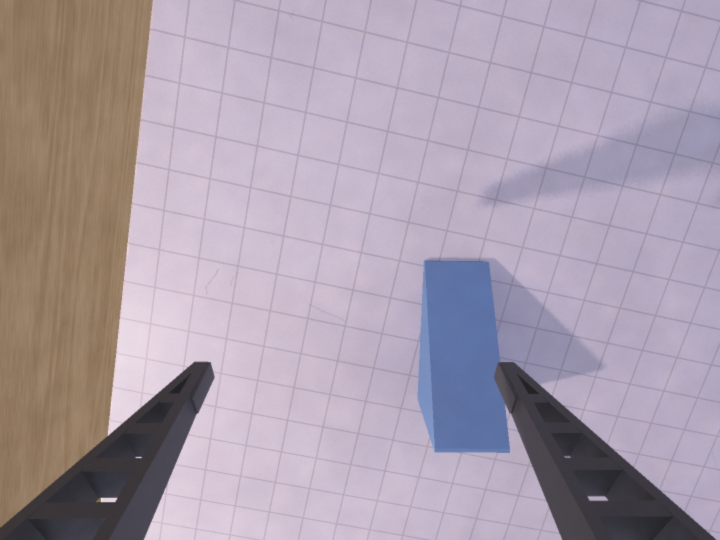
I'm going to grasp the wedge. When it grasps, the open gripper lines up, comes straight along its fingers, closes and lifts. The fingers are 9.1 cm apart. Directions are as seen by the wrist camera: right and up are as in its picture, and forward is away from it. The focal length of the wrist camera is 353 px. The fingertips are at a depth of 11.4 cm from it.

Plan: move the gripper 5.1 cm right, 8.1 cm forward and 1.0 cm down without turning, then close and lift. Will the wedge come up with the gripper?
Yes.
